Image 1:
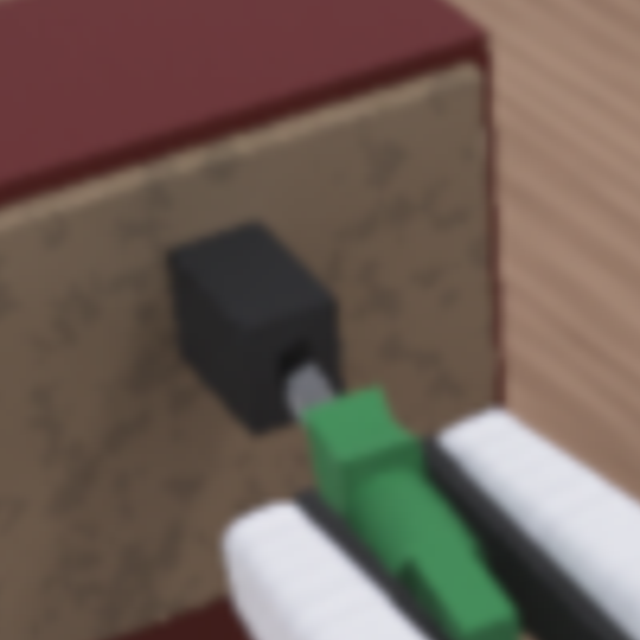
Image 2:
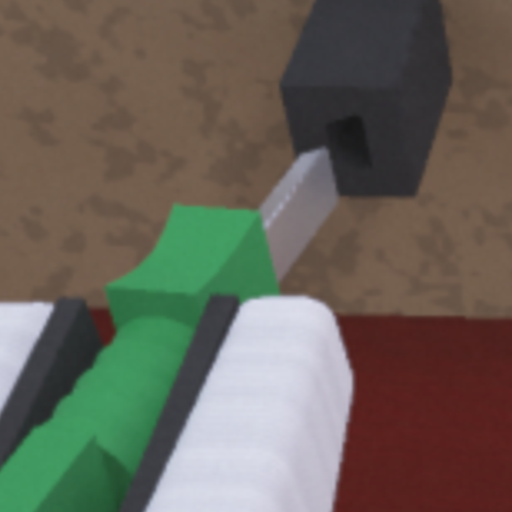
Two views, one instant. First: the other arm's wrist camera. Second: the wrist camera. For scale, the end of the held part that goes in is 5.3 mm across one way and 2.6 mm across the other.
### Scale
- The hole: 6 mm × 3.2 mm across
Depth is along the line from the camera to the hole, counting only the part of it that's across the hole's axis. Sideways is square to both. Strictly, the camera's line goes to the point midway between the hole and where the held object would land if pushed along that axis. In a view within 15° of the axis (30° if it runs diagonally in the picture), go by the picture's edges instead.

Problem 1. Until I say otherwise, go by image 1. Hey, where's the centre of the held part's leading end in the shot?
(303, 392)
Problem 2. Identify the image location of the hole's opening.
(295, 368)
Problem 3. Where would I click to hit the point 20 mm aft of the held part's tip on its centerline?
(375, 495)
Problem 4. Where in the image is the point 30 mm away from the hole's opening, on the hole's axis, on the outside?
(460, 541)
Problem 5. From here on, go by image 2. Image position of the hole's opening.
(348, 143)
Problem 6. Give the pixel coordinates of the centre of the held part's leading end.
(319, 173)
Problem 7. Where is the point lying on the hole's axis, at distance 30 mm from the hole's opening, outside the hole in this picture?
(244, 423)
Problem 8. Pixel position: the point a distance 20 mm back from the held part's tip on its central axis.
(200, 329)
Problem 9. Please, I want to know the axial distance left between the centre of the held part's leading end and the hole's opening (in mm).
4.2
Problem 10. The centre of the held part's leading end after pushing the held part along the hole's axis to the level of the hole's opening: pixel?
(332, 139)
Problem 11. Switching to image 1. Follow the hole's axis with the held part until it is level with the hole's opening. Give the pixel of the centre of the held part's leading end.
(282, 370)
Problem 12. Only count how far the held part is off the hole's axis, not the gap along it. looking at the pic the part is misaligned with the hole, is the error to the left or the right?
to the left
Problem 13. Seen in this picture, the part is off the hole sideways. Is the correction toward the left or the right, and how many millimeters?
Toward the right, 0.9 mm
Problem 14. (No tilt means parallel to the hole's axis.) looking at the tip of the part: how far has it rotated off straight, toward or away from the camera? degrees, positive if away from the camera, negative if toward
+11°
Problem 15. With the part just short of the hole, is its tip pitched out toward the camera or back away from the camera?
Back away from the camera
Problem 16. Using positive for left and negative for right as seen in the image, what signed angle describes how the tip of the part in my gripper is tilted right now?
-4°
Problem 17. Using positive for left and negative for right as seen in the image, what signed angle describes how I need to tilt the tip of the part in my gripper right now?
4°
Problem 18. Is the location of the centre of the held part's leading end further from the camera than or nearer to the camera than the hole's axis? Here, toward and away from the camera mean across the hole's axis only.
nearer
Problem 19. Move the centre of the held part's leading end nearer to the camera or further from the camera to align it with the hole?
further
